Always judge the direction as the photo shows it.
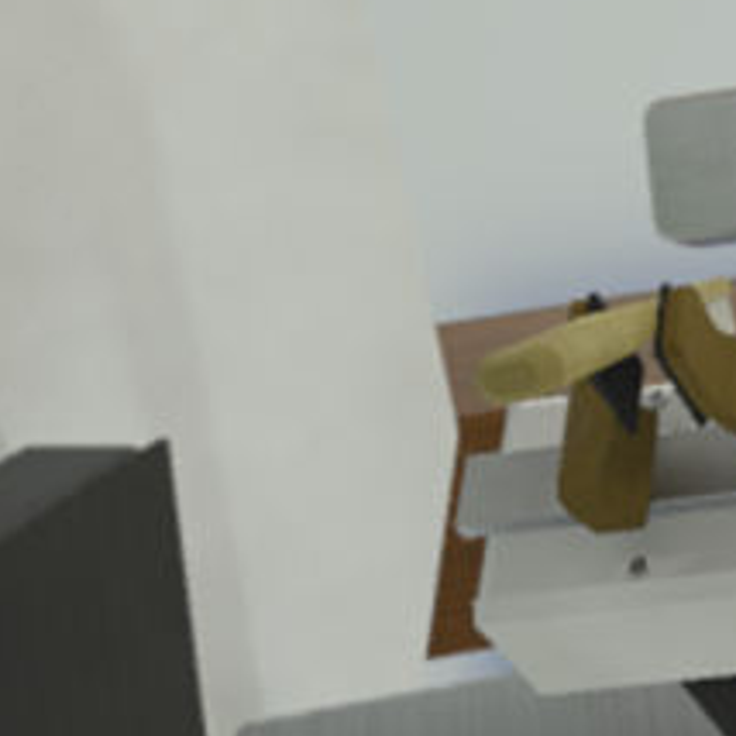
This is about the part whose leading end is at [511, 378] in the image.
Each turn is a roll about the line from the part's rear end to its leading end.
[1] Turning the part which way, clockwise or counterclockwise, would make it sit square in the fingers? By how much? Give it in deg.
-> Clockwise, 5.4°
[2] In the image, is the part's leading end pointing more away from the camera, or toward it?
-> Toward
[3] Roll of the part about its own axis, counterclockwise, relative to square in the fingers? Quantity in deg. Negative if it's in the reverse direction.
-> +5.4
